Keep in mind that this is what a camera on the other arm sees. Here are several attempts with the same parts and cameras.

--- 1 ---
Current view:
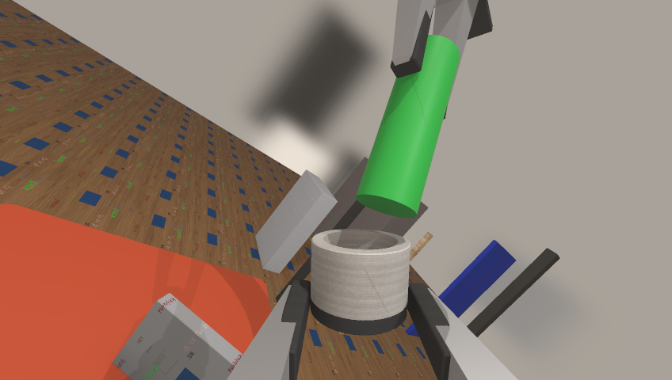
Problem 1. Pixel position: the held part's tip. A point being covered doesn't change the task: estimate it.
(385, 206)

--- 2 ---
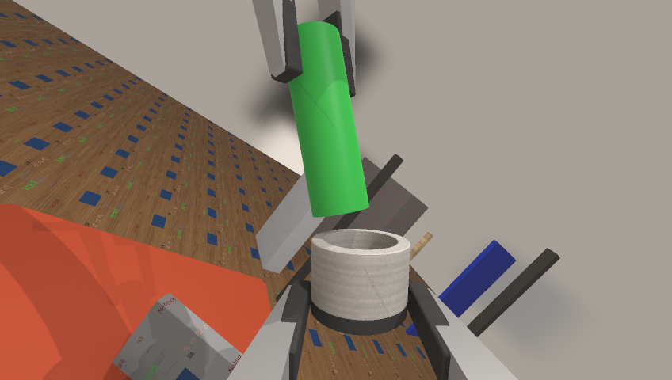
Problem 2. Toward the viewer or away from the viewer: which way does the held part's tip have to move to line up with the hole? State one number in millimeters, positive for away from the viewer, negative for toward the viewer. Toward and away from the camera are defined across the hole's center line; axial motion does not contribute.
-6.7
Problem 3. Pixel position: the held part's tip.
(340, 211)

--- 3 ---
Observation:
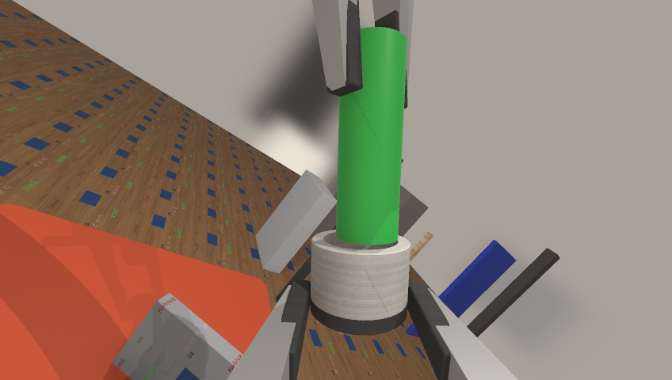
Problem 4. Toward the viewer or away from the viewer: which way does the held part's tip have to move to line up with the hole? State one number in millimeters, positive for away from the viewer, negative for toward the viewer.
0.2
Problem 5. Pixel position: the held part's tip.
(366, 236)

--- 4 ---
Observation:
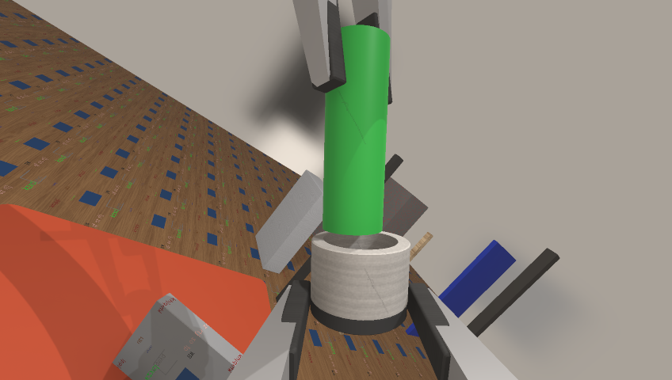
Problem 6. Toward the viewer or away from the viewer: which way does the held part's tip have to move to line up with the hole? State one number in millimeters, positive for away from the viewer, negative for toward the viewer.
-2.6
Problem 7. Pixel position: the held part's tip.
(352, 228)

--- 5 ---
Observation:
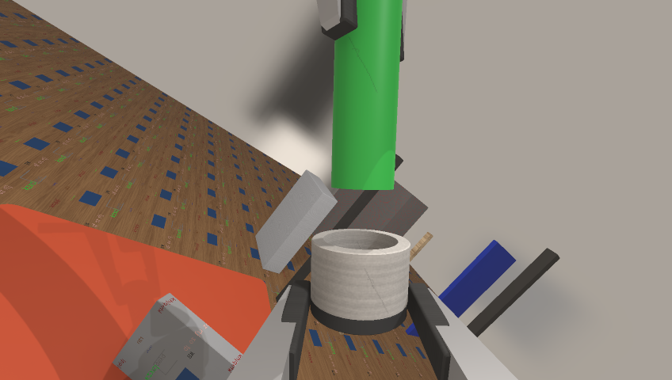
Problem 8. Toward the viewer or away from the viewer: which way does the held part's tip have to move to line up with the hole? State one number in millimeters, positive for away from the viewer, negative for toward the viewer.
0.0
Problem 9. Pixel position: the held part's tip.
(362, 187)

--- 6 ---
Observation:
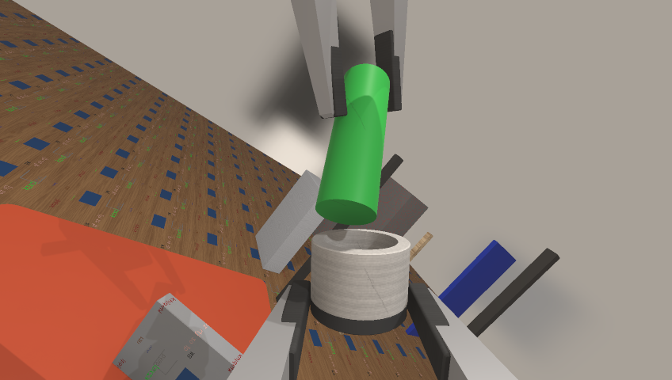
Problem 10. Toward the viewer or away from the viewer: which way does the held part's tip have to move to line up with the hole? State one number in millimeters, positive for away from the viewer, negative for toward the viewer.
0.7
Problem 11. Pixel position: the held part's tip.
(345, 213)

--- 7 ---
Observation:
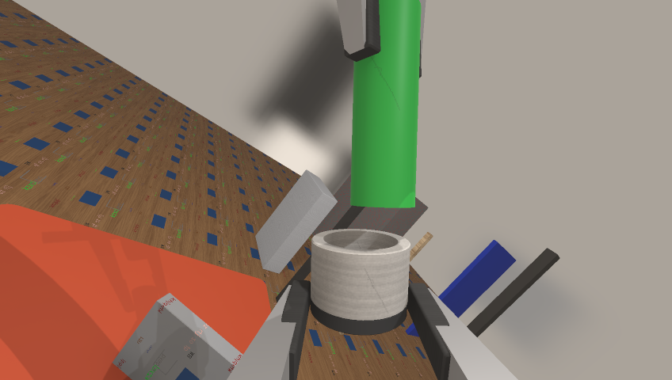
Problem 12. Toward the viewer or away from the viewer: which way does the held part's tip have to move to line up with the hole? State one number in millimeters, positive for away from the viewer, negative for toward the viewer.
1.9
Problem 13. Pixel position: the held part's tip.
(382, 205)

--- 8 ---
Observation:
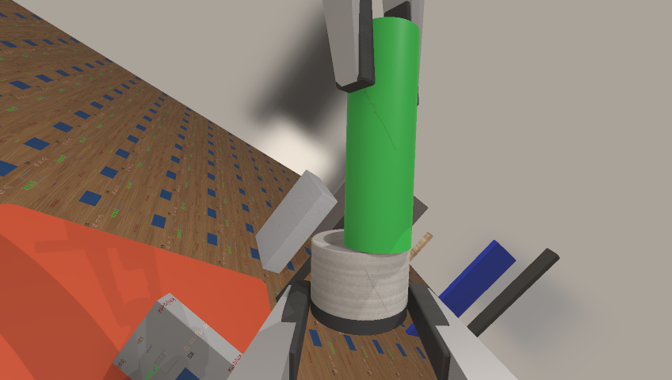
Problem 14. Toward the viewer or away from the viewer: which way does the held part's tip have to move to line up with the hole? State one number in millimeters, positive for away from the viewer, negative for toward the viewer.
7.1
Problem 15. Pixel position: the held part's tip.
(376, 244)
